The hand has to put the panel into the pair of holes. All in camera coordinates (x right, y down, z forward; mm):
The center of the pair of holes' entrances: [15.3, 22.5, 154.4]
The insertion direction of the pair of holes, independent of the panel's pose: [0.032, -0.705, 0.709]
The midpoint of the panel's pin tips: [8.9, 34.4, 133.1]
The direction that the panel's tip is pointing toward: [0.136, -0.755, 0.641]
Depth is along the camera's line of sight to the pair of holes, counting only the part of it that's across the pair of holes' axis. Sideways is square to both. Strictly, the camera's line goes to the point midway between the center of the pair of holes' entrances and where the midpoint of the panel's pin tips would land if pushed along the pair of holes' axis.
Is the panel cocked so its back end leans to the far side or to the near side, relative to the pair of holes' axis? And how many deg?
far side, 4°

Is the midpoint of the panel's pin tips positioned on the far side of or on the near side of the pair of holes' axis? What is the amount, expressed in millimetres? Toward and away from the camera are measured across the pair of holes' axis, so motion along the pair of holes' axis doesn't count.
near side, 7.0 mm

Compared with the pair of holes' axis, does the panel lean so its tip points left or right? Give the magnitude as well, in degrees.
right, 6°

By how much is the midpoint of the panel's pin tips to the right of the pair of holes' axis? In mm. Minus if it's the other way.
-5.2
